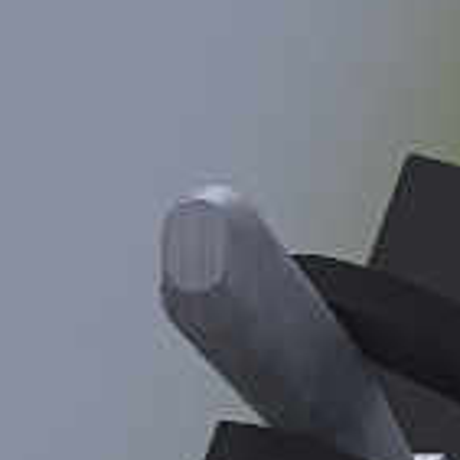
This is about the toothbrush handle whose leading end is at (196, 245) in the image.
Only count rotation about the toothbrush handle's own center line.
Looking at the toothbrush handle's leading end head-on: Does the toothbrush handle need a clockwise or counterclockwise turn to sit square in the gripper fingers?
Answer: clockwise

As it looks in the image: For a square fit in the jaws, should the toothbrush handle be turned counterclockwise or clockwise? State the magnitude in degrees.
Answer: clockwise, 18°
